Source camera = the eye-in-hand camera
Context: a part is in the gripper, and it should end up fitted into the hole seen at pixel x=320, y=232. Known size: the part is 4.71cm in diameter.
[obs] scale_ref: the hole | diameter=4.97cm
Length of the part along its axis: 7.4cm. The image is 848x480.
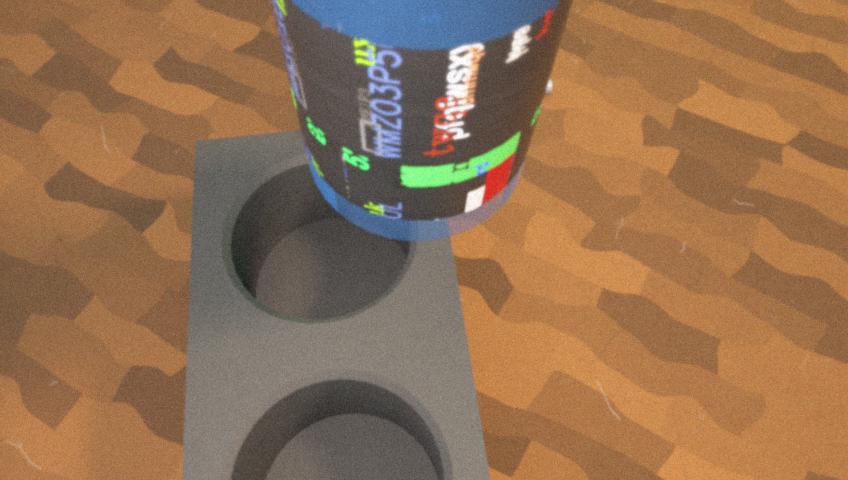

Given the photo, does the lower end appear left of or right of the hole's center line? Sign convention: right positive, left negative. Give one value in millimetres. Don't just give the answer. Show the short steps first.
Lower end at (416, 147), hole at (320, 232)
Gap along the axis ≈ 41.7 mm
Pushed straight in, it lands at (417, 239)
Its miss has a component of 95.5 px right
Scale that way ≈ 3.67 px/mm
Offset = 95.5 / 3.67 = 26.0 mm
=> +26.0
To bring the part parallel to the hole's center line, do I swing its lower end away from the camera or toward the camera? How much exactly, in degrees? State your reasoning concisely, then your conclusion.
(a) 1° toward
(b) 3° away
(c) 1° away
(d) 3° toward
Lower end at (416, 147)
30 mm back along its center line: (419, 57)
If it were straight, that would be at (414, 49)
The difference has a component of 7.7 px toward the camera
At about 4.18 px/mm, that's 7.7 / 4.18 = 1.8 mm
Its top leans asin(1.8 / 30) = 3° that way, so its lower end points away from the camera
=> d
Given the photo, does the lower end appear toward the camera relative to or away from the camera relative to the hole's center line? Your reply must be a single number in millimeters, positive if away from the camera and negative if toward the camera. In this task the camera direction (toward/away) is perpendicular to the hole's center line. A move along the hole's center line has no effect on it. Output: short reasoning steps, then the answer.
Lower end at (416, 147), hole at (320, 232)
Gap along the axis ≈ 41.7 mm
Pushed straight in, it lands at (417, 239)
Its miss has a component of 20.7 px toward the camera
Scale that way ≈ 3.19 px/mm
Offset = 20.7 / 3.19 = 6.5 mm
=> -6.5
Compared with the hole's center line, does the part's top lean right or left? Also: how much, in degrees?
right, 1°
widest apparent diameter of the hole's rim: 183 px
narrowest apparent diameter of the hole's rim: 156 px
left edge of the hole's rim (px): (229, 245)
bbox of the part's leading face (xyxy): [318, 69, 513, 236]
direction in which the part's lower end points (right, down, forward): [-0.03, 0.43, 0.90]
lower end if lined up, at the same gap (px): (295, 139)
